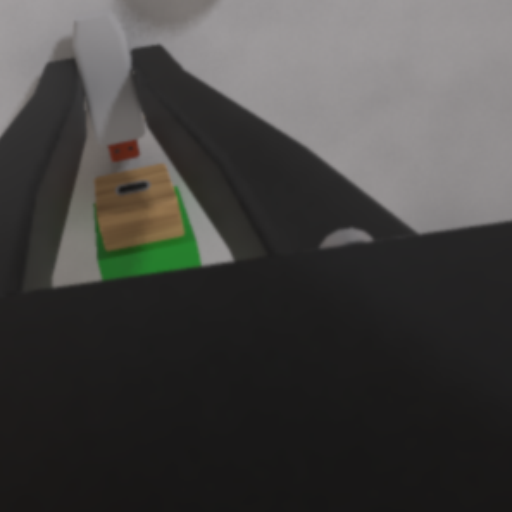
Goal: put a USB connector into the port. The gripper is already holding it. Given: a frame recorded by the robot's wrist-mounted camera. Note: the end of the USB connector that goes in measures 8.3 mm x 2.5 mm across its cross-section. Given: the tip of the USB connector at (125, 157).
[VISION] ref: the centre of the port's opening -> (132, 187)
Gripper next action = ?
It's lined up and straight, so push it straight in.
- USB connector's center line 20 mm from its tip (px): (110, 92)
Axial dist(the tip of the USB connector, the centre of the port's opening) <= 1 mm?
No
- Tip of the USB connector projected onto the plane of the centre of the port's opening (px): (132, 187)
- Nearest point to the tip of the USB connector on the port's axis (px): (125, 157)
